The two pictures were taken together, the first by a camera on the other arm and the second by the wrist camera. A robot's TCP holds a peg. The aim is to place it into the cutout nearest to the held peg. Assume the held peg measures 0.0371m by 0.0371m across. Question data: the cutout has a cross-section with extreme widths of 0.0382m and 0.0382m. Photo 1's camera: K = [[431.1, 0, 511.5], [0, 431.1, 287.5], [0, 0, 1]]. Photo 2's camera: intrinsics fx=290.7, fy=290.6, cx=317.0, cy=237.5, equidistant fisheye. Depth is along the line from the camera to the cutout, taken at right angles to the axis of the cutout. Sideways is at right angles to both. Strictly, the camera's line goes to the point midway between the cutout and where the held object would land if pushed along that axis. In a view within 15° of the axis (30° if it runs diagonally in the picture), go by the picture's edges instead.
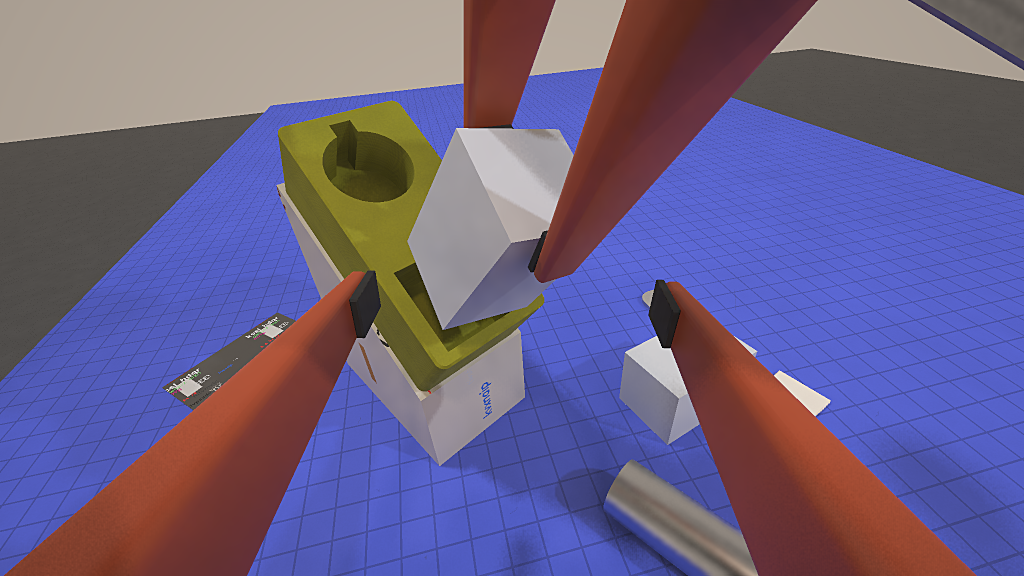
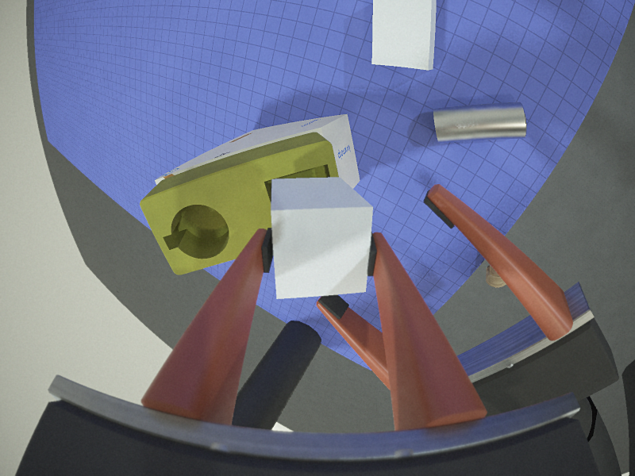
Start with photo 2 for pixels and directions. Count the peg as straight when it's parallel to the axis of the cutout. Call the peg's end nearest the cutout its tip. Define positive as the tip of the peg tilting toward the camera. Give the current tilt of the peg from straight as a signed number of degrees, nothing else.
-6
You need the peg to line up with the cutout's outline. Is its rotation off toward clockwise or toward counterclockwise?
It's off toward clockwise.
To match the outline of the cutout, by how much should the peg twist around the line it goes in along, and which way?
Anticlockwise, 14°.
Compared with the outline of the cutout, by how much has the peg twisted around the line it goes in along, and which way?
Clockwise, 14°.
